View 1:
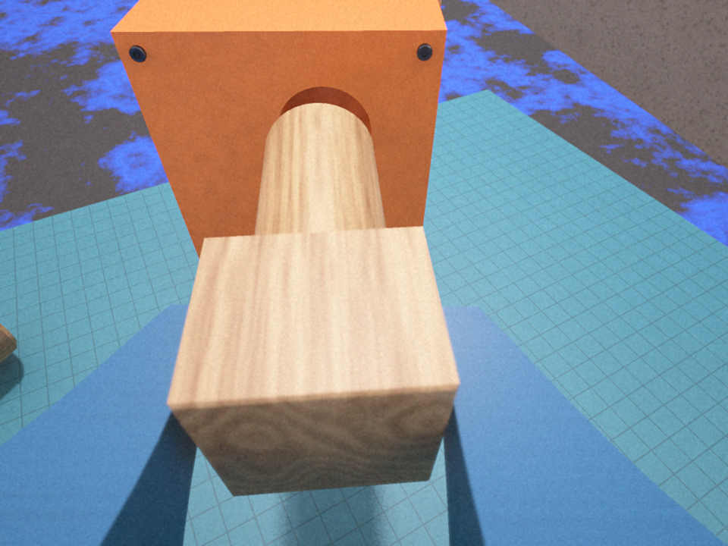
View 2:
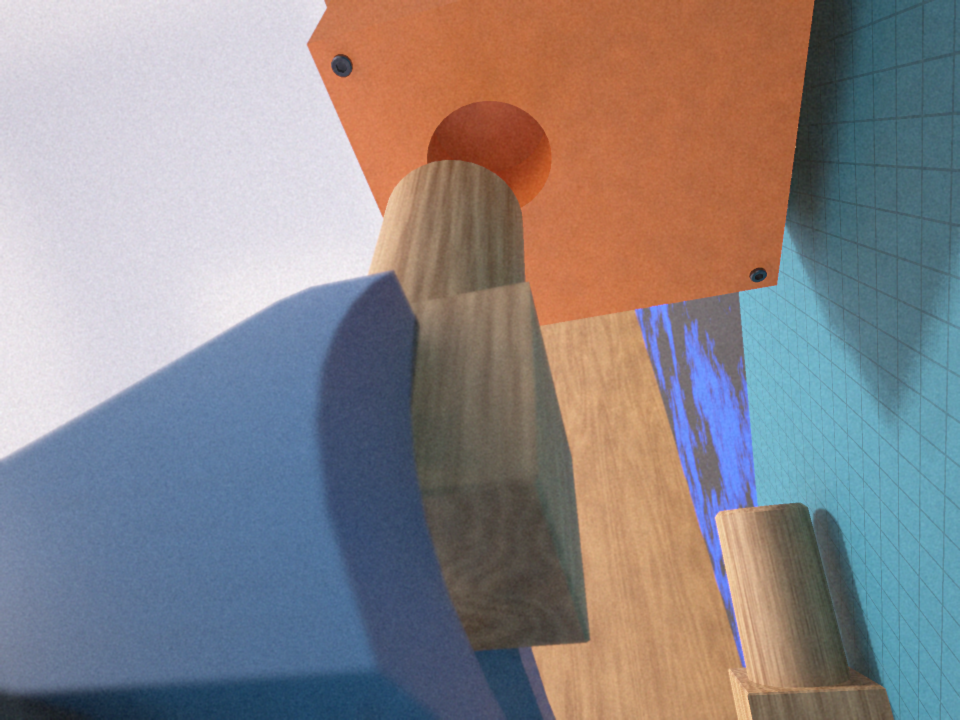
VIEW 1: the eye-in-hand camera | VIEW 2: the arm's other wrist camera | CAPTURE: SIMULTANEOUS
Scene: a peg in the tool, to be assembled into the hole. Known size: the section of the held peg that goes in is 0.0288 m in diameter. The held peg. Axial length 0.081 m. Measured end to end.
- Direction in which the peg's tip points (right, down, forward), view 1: [-0.07, -0.74, 0.66]
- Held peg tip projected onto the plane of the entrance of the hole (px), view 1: (324, 109)
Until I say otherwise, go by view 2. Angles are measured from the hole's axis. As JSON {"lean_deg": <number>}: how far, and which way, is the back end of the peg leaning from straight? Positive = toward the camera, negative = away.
{"lean_deg": 4}
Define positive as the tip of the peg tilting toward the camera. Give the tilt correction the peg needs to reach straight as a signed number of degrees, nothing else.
4
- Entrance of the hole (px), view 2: (489, 162)
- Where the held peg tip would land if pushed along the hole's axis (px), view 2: (458, 168)
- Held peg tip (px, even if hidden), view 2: (454, 221)
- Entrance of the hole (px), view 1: (325, 131)
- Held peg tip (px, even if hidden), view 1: (319, 150)
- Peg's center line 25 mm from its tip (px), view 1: (321, 210)
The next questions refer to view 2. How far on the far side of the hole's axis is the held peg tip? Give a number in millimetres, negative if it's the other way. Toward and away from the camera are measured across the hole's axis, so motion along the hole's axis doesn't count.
1.9
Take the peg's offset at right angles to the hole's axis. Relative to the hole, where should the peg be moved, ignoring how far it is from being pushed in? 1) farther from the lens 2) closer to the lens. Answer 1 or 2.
2
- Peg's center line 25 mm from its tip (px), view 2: (446, 292)
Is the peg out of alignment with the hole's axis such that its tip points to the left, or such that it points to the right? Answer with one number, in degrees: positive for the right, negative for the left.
1
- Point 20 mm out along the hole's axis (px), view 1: (321, 169)
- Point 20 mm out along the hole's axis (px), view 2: (488, 211)
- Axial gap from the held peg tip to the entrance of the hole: 21.6 mm
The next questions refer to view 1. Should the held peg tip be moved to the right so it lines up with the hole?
Yes
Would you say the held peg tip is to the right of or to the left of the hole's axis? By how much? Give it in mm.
Left, 0.9 mm
